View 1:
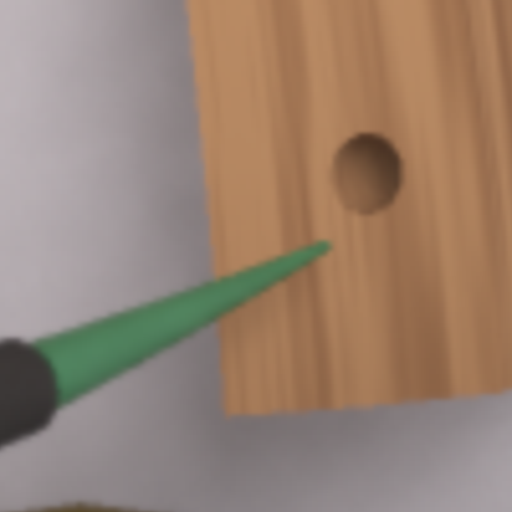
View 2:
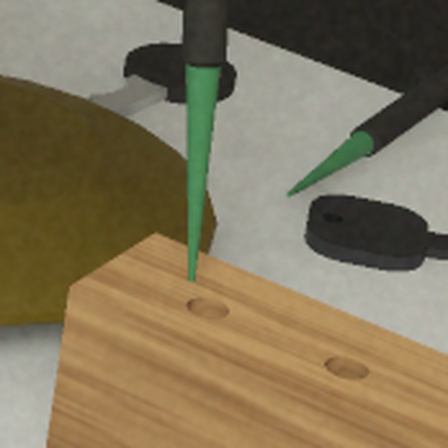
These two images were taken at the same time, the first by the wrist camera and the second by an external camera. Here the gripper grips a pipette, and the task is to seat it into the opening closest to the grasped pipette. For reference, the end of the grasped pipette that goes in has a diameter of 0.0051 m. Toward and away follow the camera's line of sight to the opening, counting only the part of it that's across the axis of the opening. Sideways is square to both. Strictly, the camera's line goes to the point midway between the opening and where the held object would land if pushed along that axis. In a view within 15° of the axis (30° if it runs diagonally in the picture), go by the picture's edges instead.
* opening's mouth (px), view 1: [366, 173]
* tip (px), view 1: [326, 245]
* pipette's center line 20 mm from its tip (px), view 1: [158, 325]
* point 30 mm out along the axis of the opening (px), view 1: [137, 205]
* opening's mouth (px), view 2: [208, 308]
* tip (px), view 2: [191, 280]
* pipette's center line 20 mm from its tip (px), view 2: [198, 148]
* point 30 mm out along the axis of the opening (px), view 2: [239, 122]
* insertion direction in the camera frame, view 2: [-0.12, 0.93, 0.36]
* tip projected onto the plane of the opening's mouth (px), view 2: [190, 287]
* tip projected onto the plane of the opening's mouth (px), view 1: [334, 244]
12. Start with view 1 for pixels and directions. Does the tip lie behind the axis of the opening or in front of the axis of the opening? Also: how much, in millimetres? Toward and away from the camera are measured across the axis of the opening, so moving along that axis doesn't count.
behind, 3.5 mm
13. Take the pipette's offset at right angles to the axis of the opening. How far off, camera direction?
3.5 mm too far from the camera.
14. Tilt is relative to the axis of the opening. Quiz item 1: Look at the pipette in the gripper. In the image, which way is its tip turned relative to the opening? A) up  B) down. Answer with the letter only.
A
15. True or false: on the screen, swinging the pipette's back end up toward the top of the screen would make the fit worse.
False
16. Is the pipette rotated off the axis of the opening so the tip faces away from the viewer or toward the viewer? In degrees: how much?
toward, 7°
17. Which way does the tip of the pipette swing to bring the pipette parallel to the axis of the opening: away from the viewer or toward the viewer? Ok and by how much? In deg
away, 7°
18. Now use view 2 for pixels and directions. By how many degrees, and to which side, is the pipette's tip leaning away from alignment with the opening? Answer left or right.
6 degrees, right
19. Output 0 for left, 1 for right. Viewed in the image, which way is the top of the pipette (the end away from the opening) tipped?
0
